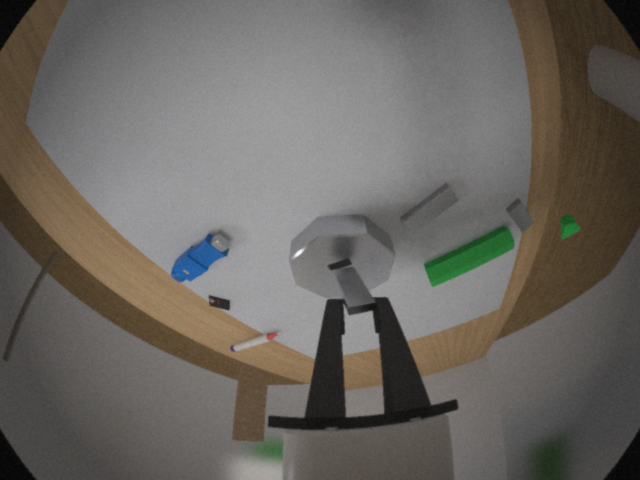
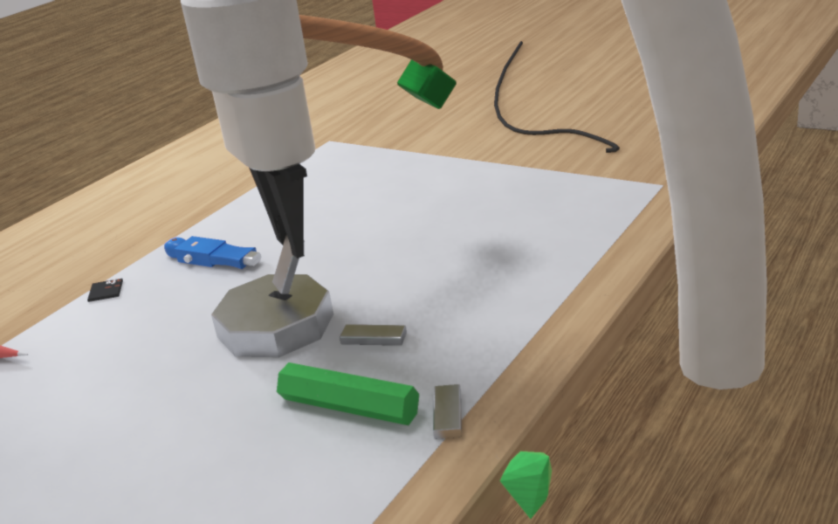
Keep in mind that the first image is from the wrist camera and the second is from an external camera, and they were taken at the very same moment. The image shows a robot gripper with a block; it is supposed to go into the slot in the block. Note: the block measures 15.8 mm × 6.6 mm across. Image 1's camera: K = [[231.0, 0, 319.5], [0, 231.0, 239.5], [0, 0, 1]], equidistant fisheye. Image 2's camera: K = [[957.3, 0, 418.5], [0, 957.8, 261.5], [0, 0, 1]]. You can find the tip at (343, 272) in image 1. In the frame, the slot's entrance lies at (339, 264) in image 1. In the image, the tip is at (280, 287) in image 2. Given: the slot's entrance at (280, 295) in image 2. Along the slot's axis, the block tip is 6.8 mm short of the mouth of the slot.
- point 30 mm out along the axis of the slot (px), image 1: (342, 301)
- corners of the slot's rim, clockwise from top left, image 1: (326, 265), (348, 258), (352, 264), (331, 271)
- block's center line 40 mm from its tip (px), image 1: (361, 307)
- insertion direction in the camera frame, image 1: [0.00, -0.71, 0.70]
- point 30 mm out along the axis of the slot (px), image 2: (271, 257)
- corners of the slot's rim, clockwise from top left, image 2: (267, 295), (274, 290), (293, 295), (285, 300)
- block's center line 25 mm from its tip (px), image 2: (289, 256)
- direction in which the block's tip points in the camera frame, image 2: [-0.31, 0.85, 0.41]
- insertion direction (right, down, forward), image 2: [0.12, 0.87, 0.48]
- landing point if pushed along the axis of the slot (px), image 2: (282, 296)
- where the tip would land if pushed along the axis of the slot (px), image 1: (342, 264)
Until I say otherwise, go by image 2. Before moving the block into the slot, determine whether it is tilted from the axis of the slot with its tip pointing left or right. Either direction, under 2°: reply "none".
left
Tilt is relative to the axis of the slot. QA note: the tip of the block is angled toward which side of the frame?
Left
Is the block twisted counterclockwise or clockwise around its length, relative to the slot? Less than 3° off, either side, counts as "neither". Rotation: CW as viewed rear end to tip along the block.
clockwise
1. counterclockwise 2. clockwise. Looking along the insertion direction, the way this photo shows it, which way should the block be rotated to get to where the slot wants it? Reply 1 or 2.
1
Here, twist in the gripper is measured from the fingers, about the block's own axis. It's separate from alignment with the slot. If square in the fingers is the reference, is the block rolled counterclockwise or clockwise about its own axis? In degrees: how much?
counterclockwise, 3.6°
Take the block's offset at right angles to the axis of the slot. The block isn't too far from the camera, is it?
No, it isn't.
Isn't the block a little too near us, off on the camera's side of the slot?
Yes
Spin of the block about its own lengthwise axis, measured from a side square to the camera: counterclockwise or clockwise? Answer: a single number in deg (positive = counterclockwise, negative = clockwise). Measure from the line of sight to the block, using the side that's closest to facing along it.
32.0
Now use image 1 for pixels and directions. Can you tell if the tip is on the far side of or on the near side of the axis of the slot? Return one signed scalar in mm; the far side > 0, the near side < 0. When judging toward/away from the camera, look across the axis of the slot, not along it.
0
